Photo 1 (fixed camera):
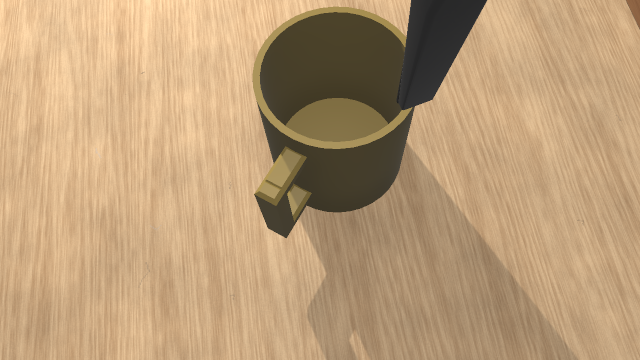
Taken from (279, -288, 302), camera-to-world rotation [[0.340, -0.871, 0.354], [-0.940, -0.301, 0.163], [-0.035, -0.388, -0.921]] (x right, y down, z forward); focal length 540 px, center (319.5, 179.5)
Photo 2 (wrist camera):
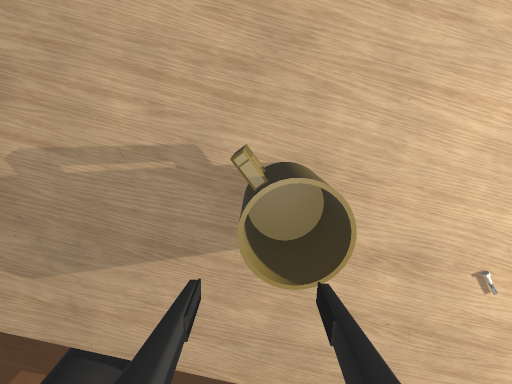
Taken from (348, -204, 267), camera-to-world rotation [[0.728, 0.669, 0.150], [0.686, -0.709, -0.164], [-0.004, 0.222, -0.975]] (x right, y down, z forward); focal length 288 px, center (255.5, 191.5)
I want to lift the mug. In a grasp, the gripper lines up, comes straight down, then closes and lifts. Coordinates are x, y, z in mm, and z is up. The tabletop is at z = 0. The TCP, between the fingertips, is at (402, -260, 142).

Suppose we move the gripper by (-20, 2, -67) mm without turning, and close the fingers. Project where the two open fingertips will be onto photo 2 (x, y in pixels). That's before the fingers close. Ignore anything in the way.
(199, 215) and (279, 218)

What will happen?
It's held firmly, and lifts cleanly.

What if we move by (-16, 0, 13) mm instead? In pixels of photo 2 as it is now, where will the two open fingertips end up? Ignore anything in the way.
(167, 282) and (297, 286)

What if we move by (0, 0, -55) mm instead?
(216, 243) and (300, 246)
